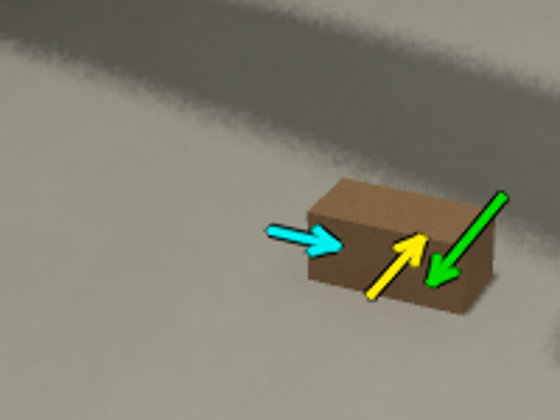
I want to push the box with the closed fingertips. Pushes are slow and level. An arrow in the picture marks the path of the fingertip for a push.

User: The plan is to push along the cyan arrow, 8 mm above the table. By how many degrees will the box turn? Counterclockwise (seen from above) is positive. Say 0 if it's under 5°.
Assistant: 0
